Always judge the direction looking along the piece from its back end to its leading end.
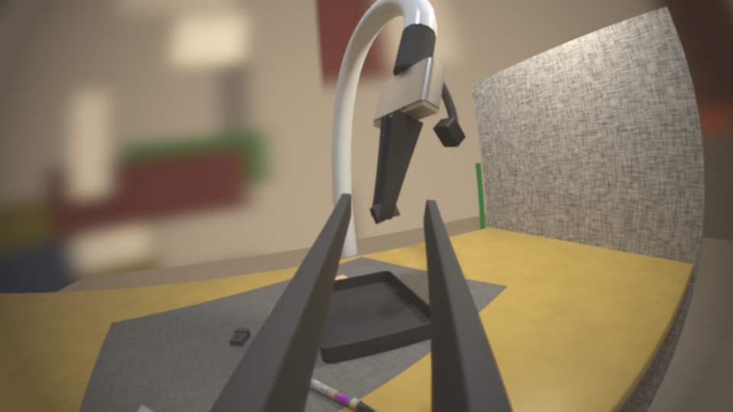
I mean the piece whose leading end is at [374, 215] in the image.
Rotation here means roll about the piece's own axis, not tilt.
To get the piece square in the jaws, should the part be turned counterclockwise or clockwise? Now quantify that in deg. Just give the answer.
counterclockwise, 22°
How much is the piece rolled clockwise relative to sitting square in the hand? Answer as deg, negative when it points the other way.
22
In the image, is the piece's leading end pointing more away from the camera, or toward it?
toward
